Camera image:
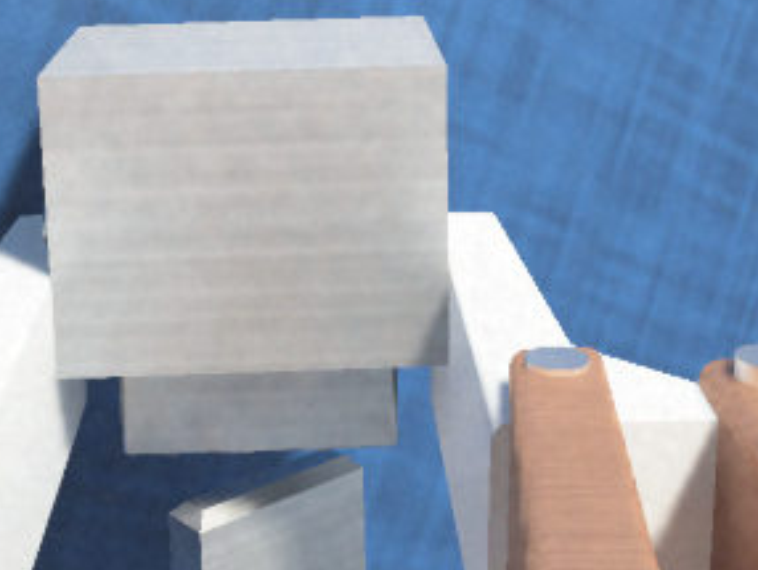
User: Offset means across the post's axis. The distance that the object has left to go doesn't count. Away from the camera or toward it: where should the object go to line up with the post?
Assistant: Away from it
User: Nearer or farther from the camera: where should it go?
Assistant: farther
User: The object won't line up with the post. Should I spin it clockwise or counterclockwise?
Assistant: Spin it 38.8° counterclockwise.
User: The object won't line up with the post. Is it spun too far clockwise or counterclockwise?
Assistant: It's spun 38.8° too far clockwise.
